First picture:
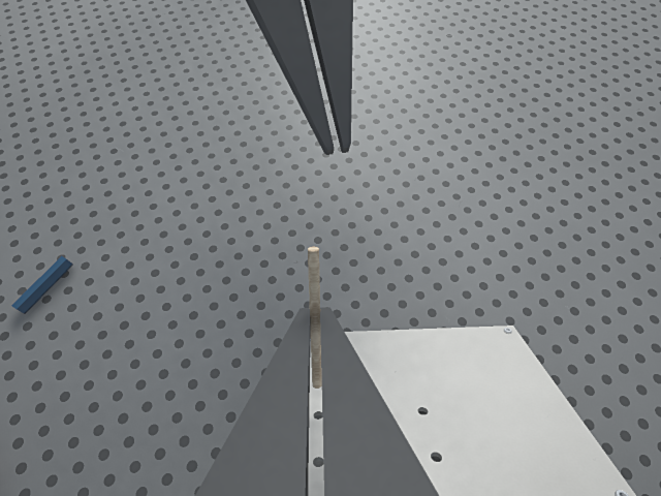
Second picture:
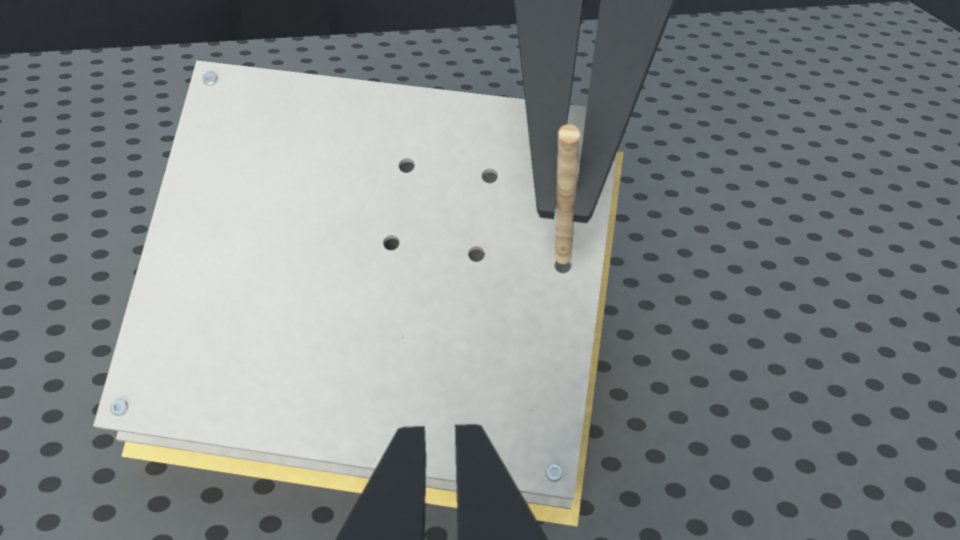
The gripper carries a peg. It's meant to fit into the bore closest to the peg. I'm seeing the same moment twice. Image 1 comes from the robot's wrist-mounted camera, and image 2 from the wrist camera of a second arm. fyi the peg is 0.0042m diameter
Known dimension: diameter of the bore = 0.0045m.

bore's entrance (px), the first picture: (318, 415)

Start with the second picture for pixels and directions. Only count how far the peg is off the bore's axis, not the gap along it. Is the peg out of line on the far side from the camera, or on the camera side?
On the camera side, 3.0 mm.
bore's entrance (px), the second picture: (562, 265)
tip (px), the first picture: (317, 385)
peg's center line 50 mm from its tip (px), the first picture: (314, 284)
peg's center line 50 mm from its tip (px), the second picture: (567, 167)
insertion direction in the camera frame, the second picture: [0.04, 0.35, 0.94]

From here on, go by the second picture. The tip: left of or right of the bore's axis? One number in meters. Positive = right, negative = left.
-0.0001
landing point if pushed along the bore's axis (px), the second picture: (561, 276)
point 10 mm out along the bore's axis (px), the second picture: (564, 251)
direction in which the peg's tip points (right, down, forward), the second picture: [0.05, 0.35, 0.93]
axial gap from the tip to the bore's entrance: 0.0143 m
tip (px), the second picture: (563, 256)
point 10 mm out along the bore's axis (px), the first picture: (317, 398)

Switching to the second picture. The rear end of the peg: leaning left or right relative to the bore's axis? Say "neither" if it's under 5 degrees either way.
neither
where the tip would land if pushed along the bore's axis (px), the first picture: (318, 410)

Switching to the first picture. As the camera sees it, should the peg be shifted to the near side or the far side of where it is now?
the near side

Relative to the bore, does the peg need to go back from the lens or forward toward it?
Forward toward the lens, 3.0 mm.
